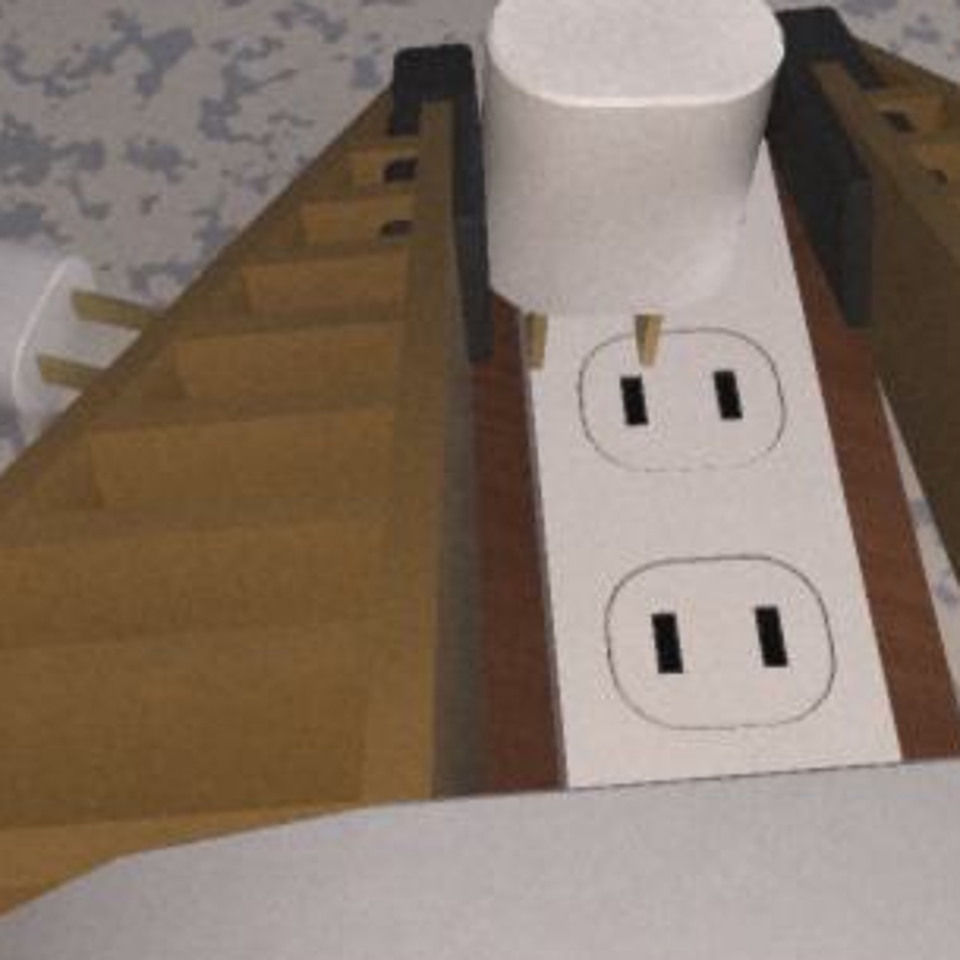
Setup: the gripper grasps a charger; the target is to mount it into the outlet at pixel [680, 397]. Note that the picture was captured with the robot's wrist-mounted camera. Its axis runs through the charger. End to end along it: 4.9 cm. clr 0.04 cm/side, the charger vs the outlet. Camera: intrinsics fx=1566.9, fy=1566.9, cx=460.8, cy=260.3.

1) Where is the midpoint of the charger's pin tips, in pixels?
x=588, y=347
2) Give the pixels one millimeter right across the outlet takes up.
7.5
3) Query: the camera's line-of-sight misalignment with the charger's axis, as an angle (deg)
36
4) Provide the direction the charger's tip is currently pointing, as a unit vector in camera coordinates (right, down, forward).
[-0.02, 0.63, 0.78]
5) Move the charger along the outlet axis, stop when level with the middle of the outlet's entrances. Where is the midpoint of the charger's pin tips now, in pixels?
x=581, y=473
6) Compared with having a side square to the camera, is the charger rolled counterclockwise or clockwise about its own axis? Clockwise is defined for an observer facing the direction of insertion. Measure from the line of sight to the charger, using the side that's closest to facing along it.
Counterclockwise
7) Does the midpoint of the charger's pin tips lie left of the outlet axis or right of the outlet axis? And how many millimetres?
12.0 mm left
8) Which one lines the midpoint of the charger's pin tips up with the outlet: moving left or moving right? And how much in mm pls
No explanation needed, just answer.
12.0 mm right
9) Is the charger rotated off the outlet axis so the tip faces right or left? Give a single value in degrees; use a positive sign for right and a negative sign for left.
-3
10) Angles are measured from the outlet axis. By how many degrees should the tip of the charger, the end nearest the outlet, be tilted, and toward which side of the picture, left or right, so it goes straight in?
3° to the right
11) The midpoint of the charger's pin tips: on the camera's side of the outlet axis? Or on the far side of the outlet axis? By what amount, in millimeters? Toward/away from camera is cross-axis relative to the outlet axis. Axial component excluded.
13.3 mm to the camera's side
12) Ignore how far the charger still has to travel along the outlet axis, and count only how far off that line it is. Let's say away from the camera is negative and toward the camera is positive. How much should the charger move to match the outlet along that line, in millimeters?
-13.3 mm
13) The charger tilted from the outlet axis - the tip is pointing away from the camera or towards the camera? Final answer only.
Towards
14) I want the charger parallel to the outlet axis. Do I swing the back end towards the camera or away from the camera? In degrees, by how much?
3° towards
